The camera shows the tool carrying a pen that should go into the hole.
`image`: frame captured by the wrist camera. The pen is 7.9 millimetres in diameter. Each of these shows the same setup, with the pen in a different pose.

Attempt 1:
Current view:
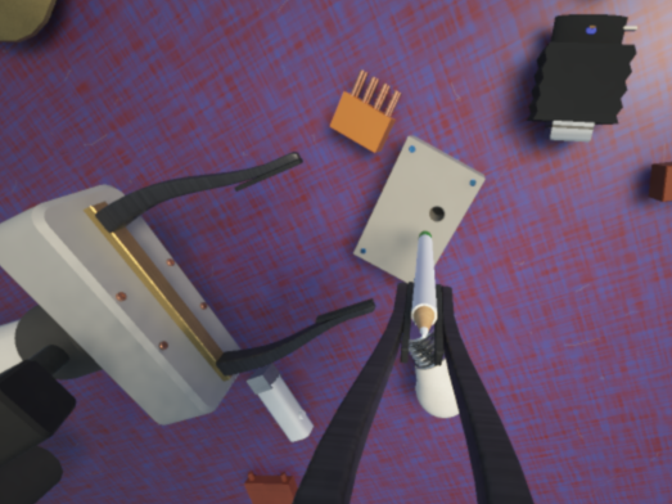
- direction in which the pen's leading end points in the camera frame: [0.05, -0.33, 0.94]

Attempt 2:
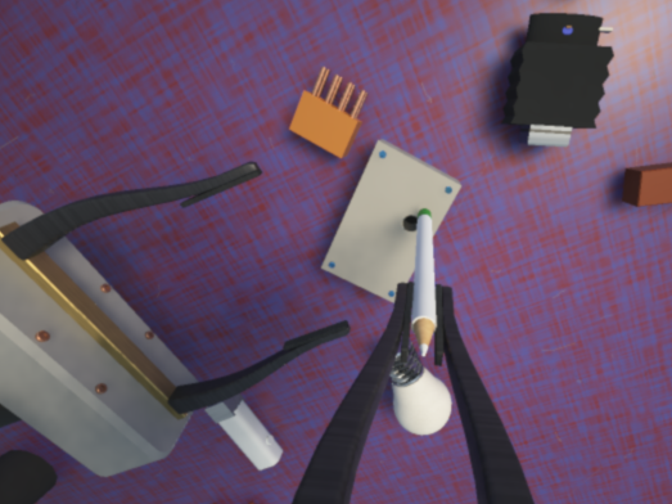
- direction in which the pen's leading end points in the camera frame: [0.05, -0.47, 0.88]

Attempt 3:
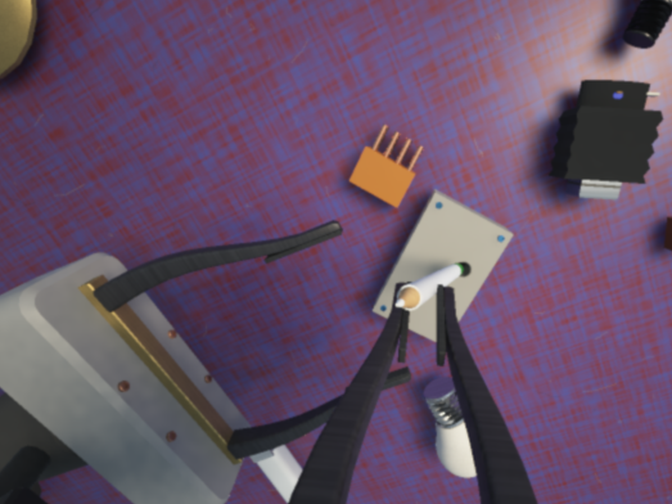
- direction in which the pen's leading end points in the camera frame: [0.26, -0.11, 0.96]
